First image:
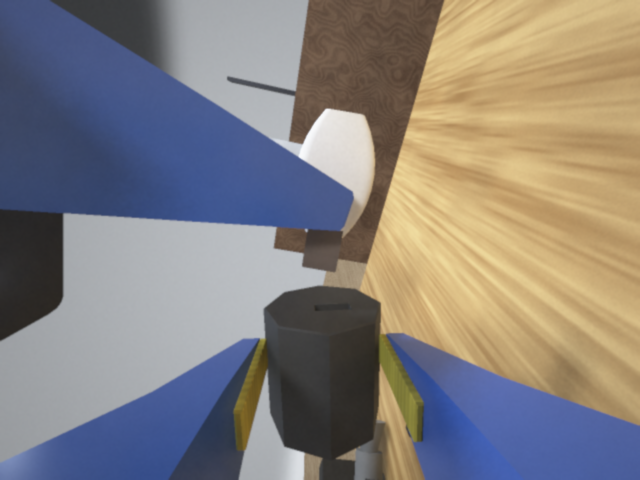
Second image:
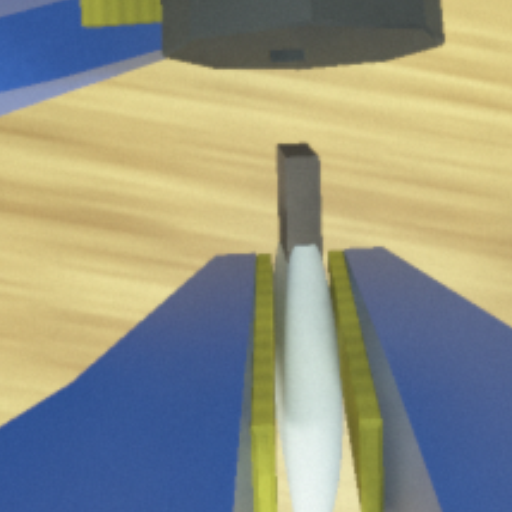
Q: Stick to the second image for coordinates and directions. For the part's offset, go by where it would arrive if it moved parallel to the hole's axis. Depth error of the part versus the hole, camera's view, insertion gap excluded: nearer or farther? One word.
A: nearer

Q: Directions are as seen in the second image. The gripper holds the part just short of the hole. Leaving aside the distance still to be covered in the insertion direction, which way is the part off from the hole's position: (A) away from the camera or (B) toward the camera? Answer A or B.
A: B

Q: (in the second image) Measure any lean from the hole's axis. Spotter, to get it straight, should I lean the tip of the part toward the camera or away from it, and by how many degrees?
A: Away from the camera, 10.6°

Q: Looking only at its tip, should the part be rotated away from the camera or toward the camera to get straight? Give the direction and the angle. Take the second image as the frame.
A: Away from the camera, 10.6°
